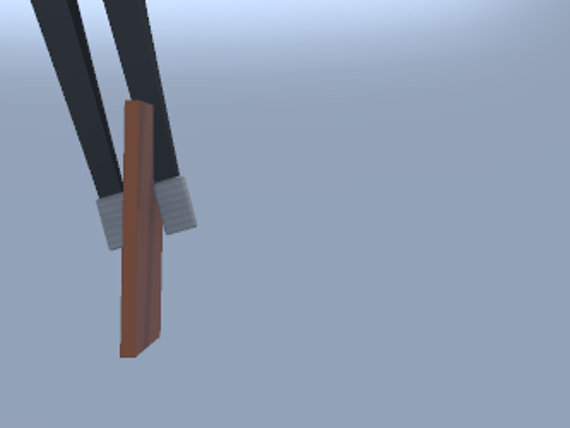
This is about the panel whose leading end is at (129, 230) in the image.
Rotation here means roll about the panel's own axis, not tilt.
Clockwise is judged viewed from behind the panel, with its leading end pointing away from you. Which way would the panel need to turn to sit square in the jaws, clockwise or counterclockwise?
clockwise
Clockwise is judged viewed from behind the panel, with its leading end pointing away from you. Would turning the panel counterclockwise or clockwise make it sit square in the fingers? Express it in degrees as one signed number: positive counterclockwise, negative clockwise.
-16.4
